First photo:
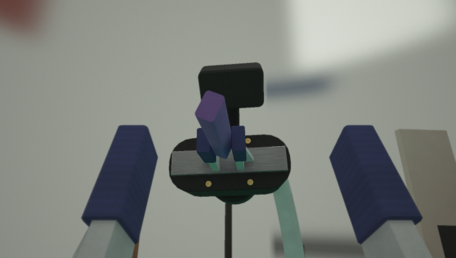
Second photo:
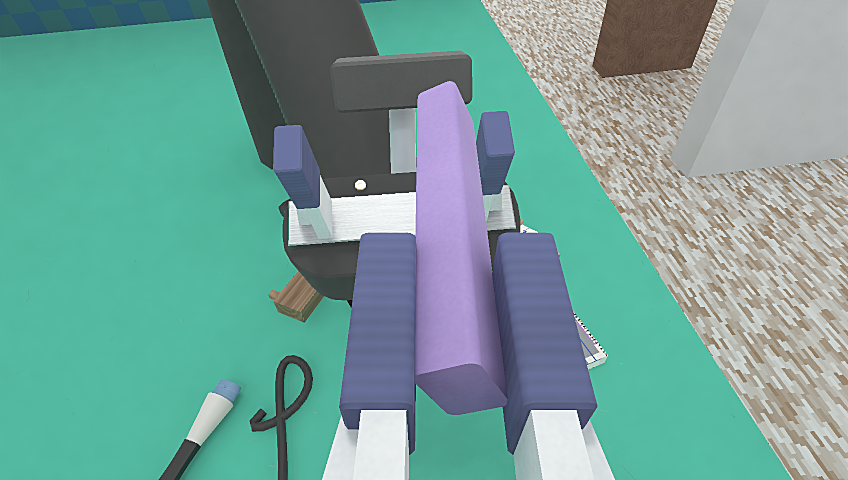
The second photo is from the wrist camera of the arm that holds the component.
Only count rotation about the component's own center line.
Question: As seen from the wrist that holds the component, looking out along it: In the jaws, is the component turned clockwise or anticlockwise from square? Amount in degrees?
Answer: anticlockwise, 25 degrees
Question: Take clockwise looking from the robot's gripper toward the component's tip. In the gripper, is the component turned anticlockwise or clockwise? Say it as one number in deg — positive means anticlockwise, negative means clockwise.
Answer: 25
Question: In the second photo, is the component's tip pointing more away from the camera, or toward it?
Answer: away
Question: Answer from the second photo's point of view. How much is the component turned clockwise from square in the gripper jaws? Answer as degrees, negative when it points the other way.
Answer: -25
